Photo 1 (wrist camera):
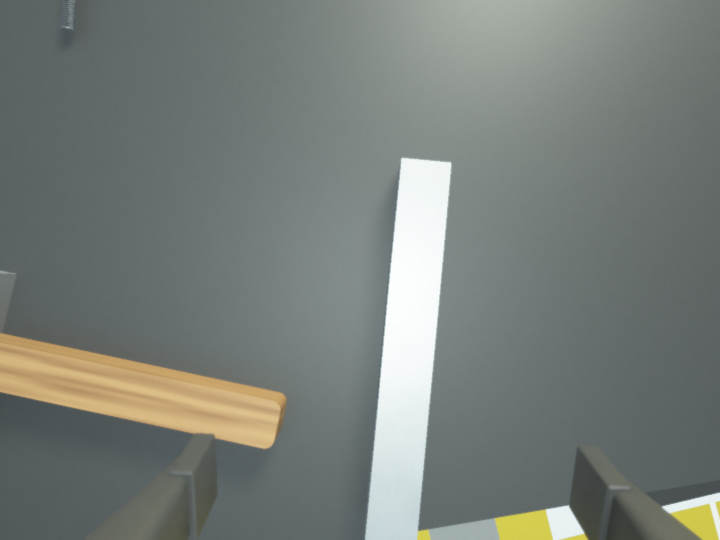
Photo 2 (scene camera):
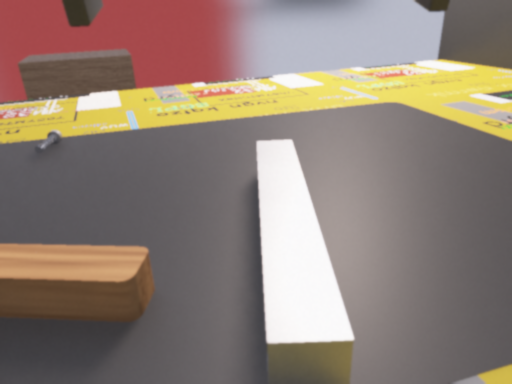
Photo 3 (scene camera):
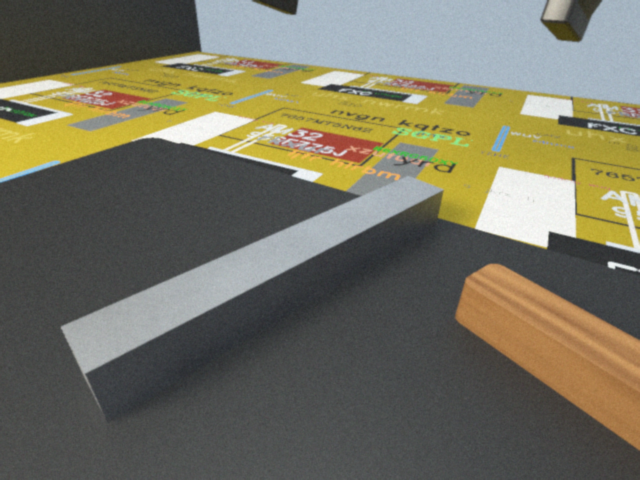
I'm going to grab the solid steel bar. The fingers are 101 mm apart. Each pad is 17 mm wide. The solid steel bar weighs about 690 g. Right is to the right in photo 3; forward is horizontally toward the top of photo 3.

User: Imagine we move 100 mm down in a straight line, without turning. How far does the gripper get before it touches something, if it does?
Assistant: About 82 mm
